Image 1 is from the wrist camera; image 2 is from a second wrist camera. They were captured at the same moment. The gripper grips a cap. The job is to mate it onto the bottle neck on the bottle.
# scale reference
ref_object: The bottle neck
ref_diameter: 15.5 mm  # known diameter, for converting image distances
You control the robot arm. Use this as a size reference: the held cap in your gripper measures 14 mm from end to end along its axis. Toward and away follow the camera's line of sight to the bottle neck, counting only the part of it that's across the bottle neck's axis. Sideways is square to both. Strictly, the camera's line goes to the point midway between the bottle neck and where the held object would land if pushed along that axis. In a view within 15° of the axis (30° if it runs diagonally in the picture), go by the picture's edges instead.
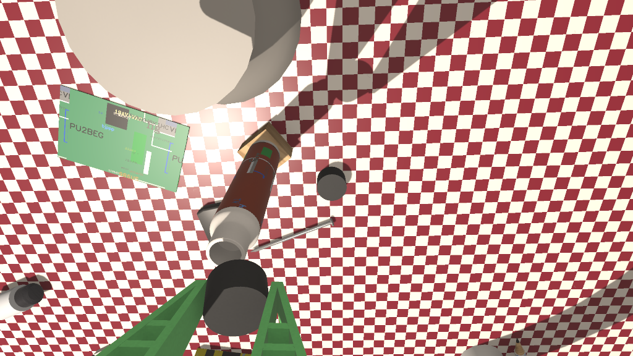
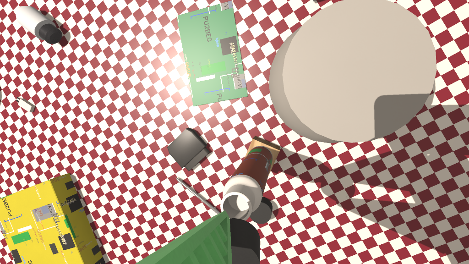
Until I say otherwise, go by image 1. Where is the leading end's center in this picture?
(237, 283)

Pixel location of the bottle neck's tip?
(225, 254)

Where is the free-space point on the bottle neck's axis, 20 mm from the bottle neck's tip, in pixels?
(210, 292)

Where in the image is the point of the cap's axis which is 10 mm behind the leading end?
(237, 304)

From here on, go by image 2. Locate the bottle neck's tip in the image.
(235, 207)

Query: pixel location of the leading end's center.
(235, 238)

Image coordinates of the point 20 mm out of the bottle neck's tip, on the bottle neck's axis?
(225, 228)

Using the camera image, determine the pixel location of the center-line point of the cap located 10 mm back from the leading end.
(233, 256)

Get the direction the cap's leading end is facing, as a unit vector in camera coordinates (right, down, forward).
[0.11, -0.30, 0.95]

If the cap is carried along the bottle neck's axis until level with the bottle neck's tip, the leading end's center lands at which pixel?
(241, 222)

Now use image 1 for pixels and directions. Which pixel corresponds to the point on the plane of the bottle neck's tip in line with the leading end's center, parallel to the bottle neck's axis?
(245, 256)

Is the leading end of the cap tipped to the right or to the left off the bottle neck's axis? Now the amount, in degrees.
left, 11.0°

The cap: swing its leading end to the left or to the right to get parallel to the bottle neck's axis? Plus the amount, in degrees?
right, 11.0°

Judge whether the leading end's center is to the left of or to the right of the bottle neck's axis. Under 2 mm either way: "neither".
right

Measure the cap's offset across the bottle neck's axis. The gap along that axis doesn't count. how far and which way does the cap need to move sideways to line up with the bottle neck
8 mm left

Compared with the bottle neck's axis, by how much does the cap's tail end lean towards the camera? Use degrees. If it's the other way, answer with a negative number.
4.5

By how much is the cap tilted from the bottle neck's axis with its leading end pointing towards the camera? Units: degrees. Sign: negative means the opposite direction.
-4.5

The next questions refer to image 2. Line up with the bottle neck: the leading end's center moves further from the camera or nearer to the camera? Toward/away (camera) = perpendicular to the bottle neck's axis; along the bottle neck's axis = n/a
nearer

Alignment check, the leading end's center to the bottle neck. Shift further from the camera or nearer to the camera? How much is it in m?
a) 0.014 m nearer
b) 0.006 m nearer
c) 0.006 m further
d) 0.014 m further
b
